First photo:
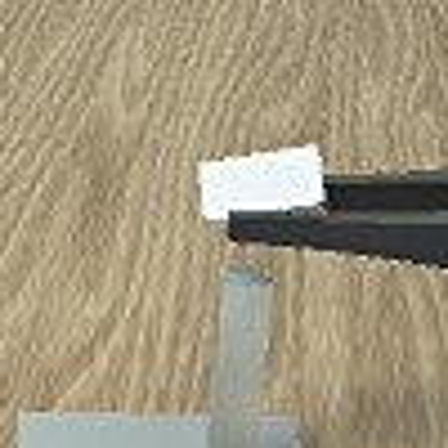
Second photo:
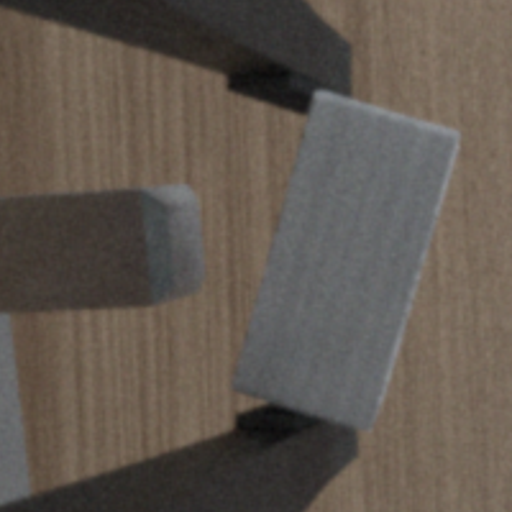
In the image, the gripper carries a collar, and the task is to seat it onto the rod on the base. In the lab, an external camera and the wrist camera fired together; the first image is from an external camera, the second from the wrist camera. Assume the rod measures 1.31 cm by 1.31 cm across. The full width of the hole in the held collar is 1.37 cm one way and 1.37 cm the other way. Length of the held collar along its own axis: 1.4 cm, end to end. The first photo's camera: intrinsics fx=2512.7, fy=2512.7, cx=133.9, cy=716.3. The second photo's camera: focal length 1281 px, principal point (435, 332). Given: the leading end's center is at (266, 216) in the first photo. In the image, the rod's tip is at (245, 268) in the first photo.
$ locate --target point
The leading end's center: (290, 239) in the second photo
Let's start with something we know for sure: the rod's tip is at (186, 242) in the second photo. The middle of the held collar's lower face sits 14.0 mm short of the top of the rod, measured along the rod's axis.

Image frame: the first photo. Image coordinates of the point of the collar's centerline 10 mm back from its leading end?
(260, 177)
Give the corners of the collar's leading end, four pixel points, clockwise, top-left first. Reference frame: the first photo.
(205, 221), (325, 202), (323, 211), (209, 229)
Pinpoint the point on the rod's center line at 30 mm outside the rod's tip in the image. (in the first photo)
(252, 155)
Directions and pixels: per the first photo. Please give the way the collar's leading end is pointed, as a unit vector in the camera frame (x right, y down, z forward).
[0.15, 0.98, 0.11]
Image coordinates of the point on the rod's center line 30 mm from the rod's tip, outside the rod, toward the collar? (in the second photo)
(442, 227)
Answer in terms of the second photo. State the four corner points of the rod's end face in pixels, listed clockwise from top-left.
(166, 204), (198, 200), (205, 277), (174, 286)
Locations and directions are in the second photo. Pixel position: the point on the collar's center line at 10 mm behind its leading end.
(378, 265)
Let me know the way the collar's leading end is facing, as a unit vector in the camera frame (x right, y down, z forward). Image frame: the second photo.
[-0.96, -0.29, -0.01]
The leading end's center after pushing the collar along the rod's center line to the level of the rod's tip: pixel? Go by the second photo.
(170, 246)
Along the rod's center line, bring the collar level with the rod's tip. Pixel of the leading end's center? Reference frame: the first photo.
(262, 269)
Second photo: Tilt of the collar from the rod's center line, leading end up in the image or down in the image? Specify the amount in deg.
up, 20°
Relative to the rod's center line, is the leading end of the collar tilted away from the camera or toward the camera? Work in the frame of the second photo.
toward
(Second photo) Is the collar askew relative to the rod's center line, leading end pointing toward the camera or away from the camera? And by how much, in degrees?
toward, 12°
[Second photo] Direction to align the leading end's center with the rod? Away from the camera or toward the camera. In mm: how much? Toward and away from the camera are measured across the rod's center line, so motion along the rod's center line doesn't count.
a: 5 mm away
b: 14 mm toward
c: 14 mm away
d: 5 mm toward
a
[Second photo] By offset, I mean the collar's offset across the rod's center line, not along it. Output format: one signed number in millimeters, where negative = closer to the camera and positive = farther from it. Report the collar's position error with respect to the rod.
-5
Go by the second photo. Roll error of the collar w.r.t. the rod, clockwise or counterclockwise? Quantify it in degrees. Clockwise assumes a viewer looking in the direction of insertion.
clockwise, 5°
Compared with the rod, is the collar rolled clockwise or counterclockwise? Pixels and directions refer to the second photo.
clockwise
